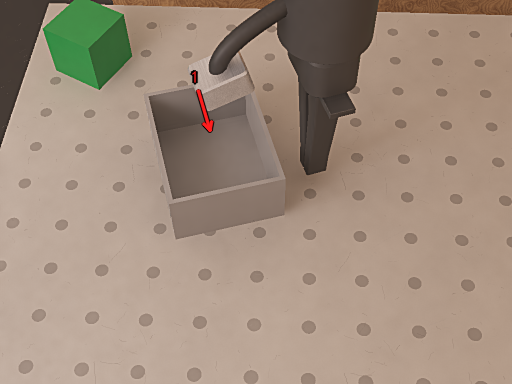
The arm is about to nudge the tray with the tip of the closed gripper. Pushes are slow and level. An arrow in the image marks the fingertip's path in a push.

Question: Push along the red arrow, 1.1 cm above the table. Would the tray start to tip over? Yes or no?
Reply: No
